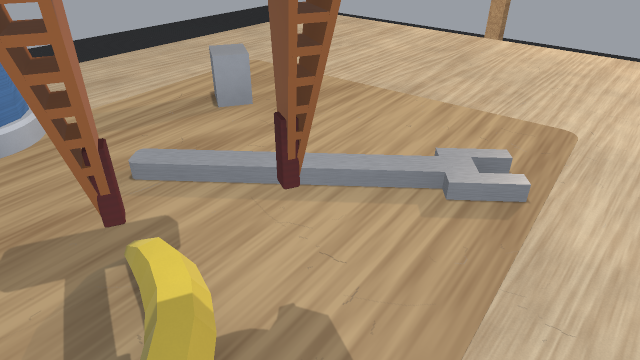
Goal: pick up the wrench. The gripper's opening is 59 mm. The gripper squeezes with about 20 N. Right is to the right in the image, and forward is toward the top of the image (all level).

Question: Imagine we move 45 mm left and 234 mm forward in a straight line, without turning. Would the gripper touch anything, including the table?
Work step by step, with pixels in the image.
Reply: Path of the gripper's tip: (207, 200) to (214, 46)
Height above the table: 60 mm to 60 mm
Nothing is in the way.
Answer: No
